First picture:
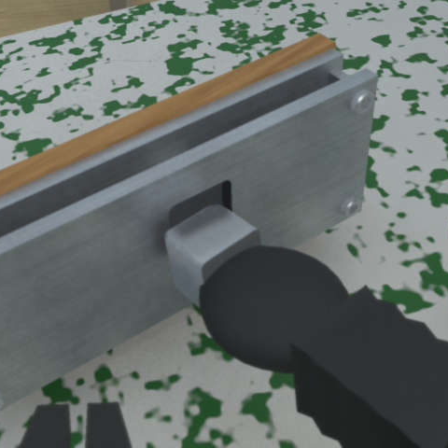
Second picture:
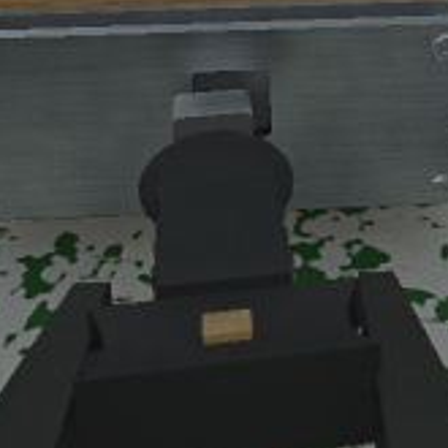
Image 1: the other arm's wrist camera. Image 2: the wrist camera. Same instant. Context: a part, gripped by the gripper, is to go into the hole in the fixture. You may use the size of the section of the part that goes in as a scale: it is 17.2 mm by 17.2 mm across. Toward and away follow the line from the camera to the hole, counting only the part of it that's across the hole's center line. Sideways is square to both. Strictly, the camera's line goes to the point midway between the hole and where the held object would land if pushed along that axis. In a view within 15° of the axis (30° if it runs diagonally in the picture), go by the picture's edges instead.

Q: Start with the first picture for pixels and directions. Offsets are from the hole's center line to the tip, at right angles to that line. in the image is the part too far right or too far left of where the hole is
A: too far left

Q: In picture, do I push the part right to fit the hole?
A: Yes

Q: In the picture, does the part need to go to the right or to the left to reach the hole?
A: It needs to go to the right.

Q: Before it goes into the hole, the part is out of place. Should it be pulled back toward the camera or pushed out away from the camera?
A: Pulled back

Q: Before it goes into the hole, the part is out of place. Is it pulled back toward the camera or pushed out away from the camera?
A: Pushed out

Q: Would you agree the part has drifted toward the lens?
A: No

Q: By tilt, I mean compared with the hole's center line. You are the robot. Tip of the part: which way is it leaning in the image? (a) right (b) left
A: b

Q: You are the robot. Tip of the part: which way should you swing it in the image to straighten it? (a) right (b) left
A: a

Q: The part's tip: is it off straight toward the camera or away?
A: Away, by 4°.

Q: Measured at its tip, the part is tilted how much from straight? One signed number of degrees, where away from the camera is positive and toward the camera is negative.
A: +4°
